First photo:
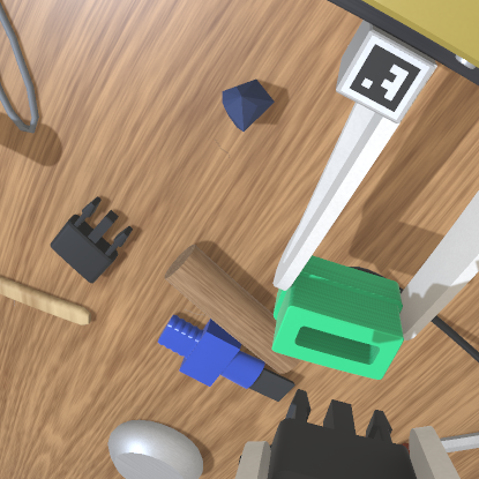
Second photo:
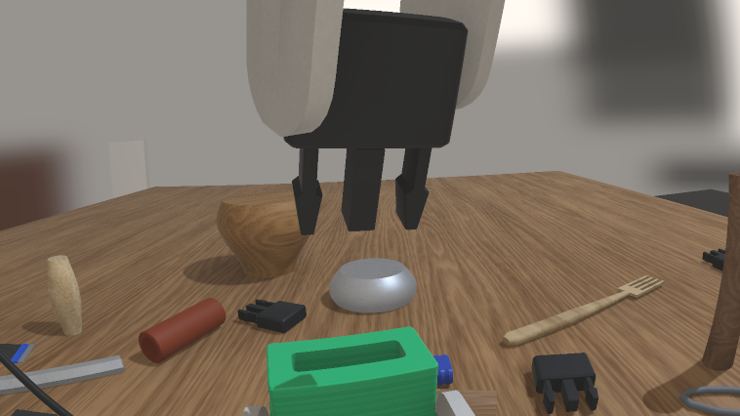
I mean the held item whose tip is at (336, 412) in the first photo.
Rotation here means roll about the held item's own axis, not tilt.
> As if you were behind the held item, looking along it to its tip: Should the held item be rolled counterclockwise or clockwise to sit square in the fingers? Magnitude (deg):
counterclockwise, 23 degrees
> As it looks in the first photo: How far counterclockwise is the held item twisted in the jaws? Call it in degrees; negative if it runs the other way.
-23
